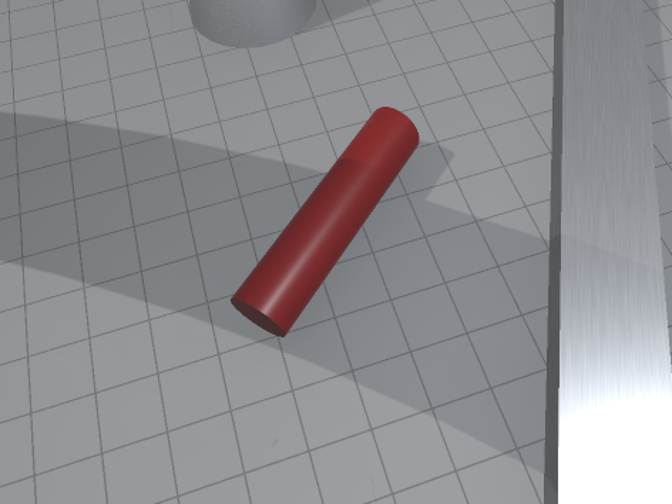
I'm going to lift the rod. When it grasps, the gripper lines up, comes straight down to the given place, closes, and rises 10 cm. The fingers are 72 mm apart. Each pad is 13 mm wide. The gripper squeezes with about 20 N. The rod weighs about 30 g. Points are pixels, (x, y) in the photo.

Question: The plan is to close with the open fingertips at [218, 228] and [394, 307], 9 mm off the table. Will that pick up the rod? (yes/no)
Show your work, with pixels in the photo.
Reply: Way in: clear.
The fingers overlap it by 12 mm from their tips.
Width at the pads: 21 mm
Once gripped, the pads press on it head-on.
Weight: about 30 g
Center of mass: [332, 216], 22 mm horizontally from the middle of where it's gripped
The pads can hold that.
Answer: yes
